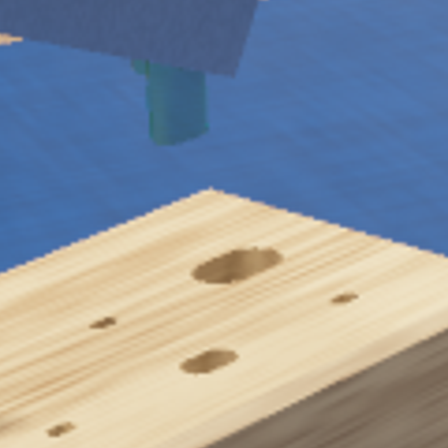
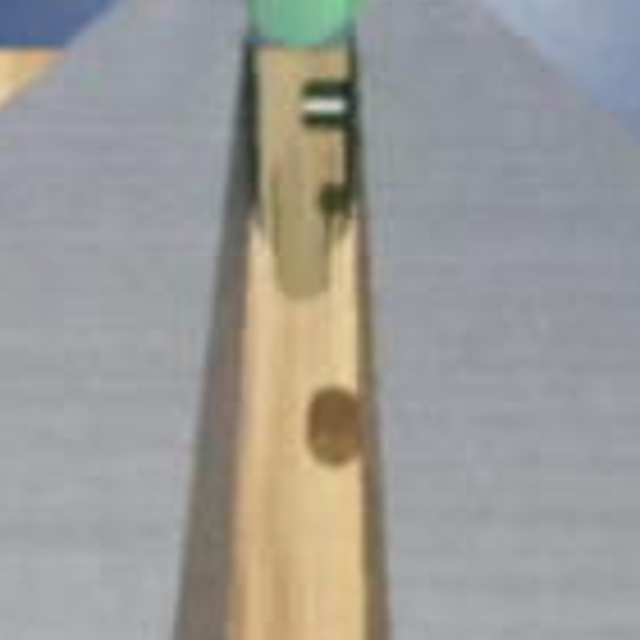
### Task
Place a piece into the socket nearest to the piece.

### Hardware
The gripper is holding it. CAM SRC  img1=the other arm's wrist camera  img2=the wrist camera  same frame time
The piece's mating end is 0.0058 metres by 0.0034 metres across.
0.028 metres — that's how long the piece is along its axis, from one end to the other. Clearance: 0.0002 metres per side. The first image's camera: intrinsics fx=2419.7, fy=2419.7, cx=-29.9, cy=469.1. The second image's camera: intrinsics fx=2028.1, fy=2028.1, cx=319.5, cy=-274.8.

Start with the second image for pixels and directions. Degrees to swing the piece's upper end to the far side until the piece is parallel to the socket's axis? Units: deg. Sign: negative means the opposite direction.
0

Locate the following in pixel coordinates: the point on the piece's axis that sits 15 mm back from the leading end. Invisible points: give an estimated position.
[301, 121]

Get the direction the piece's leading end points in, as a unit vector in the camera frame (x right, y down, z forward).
[0.00, 0.72, 0.69]

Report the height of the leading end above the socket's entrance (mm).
21.4 mm

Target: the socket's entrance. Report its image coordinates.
[334, 426]

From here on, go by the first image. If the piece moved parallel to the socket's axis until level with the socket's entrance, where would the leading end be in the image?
[192, 356]

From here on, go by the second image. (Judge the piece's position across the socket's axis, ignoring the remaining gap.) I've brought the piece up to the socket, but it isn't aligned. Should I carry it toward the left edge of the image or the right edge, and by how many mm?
The right edge, 2.0 mm

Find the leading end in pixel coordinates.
[303, 262]

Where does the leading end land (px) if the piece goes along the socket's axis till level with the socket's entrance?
[304, 427]

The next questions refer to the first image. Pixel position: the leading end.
[179, 135]

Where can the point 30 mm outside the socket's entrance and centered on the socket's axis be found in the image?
[191, 45]

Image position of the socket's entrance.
[208, 361]

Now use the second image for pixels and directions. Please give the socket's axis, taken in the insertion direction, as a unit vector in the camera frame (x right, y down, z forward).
[0.00, 0.72, 0.69]

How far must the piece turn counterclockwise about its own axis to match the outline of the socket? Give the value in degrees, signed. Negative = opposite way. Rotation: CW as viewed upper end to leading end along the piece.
1

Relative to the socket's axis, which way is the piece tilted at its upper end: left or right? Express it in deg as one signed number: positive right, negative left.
0

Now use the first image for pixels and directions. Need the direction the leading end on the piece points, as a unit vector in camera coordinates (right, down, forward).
[0.09, 0.89, 0.44]

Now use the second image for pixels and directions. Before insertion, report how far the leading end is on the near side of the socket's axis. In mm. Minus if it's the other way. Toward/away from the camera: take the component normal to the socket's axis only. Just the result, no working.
0.1

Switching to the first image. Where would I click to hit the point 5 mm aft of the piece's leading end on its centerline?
[176, 81]

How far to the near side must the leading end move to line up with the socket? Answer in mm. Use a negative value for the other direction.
1.4

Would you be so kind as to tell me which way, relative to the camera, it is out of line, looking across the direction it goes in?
Away from the camera
